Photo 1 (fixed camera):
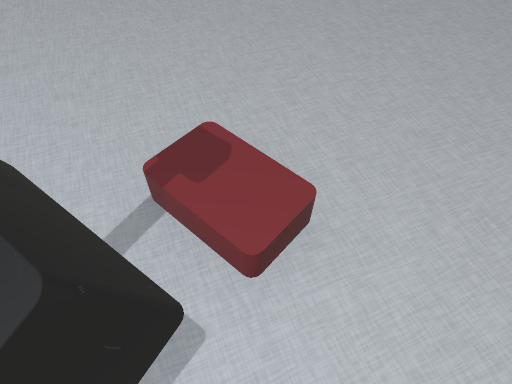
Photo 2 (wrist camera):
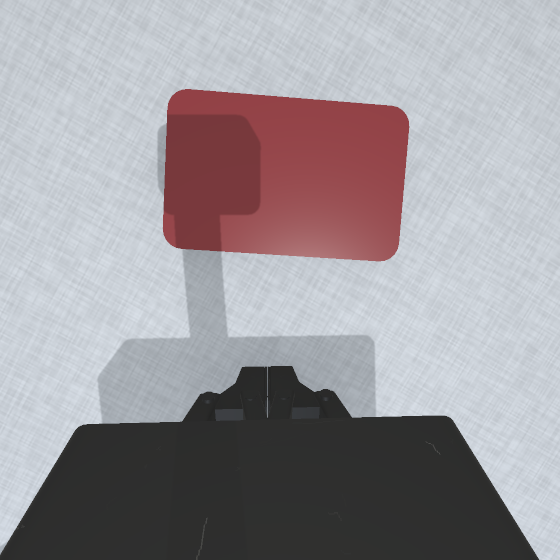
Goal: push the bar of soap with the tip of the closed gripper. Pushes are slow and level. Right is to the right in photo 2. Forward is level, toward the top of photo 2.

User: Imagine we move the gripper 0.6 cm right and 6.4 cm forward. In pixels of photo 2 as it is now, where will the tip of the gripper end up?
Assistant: (282, 223)

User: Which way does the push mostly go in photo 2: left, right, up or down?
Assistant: up

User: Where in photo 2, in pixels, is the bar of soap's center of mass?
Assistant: (284, 184)

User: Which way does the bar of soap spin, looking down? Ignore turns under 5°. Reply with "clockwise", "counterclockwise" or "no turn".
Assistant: no turn
